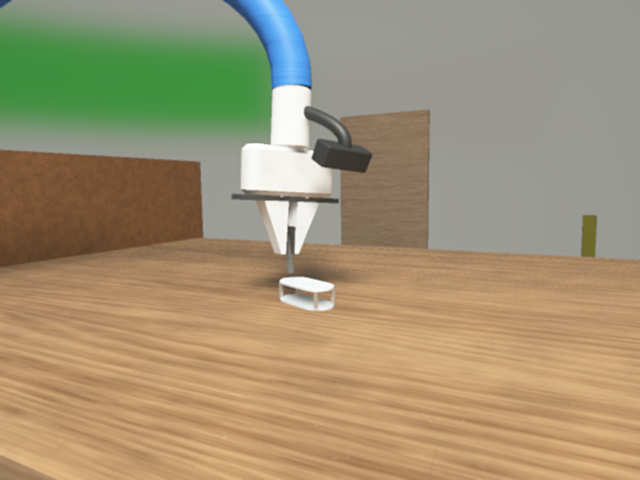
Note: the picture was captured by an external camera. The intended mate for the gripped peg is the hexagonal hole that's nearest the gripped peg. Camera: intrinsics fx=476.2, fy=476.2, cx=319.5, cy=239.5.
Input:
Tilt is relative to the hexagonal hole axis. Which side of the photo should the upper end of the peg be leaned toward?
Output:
The right.

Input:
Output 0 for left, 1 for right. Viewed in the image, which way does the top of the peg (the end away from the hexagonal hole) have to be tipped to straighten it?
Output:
1

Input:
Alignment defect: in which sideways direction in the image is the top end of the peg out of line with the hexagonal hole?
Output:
Left
